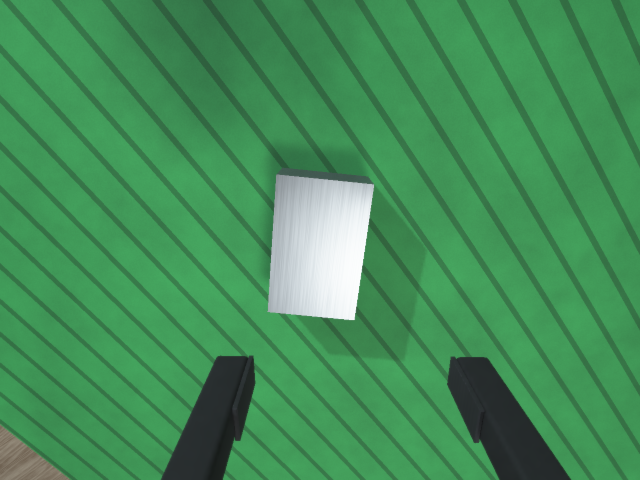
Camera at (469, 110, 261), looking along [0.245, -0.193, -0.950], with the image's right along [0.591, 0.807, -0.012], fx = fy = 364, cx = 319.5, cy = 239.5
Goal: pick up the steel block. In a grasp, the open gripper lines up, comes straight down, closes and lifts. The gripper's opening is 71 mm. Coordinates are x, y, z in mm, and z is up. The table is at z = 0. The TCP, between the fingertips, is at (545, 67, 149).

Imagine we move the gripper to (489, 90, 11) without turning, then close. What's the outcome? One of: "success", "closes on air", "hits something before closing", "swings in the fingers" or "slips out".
slips out

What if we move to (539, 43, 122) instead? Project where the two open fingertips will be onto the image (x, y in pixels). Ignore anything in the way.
(216, 347) and (374, 348)

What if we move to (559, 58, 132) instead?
(267, 374) and (434, 375)

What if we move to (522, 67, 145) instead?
(216, 318) and (412, 319)

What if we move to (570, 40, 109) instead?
(259, 378) and (401, 379)
